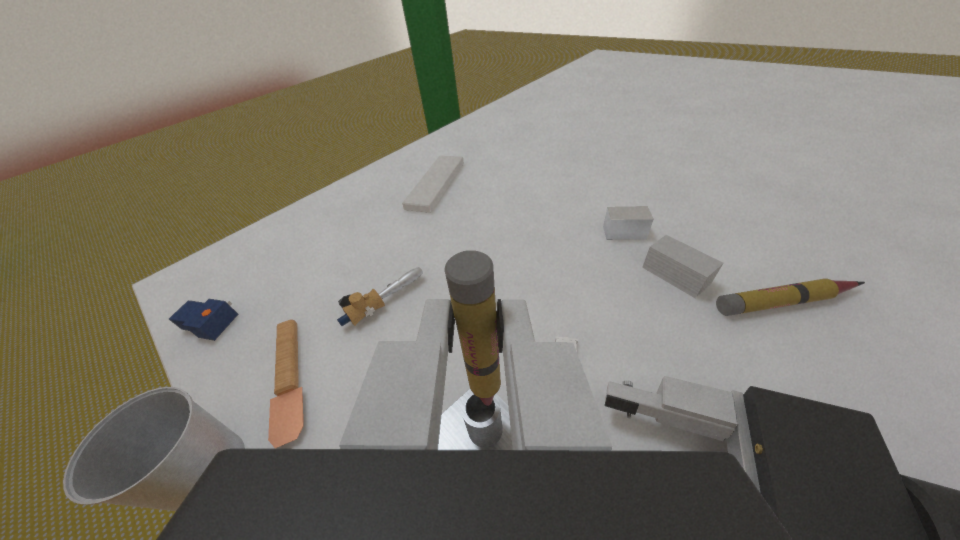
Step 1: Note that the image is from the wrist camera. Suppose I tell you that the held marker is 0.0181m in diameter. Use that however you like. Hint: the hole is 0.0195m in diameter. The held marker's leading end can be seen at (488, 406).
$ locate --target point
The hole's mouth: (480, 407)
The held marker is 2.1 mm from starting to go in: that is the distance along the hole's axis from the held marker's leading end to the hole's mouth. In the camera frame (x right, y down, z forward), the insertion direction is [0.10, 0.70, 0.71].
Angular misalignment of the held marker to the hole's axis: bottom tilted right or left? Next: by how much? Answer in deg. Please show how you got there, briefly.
Bottom at (488, 406)
50 mm back along its center line: (482, 368)
If it were straight, that would be at (481, 368)
The difference has a component of 1.6 px right
At about 1.88 px/mm, that's 1.6 / 1.88 = 0.9 mm
Its tail end leans asin(0.9 / 50) = 1° that way, so its bottom points left
So: 1 deg left
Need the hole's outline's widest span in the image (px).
30
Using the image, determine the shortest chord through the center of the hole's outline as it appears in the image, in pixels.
29
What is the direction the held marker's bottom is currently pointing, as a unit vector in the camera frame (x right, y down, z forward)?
[0.08, 0.70, 0.71]
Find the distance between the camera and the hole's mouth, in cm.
23.0 cm
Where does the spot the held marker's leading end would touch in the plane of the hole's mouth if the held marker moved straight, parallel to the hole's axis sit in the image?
(488, 407)
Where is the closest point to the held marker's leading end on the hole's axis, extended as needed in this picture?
(480, 405)
